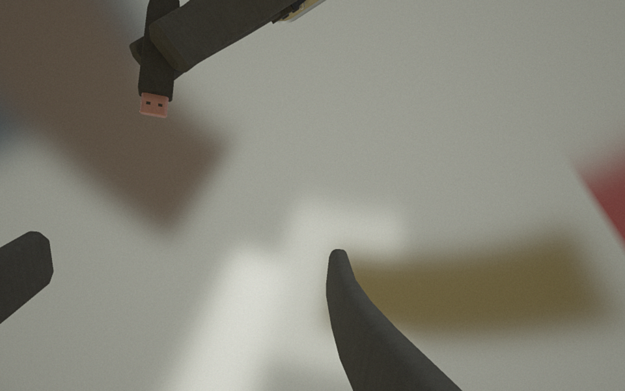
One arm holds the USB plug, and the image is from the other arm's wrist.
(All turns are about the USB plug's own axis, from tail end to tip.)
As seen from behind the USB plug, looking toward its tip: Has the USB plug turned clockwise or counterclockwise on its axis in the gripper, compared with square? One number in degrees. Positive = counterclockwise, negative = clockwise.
-25.7

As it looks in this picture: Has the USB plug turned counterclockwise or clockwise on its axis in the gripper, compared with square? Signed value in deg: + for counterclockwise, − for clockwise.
25.7
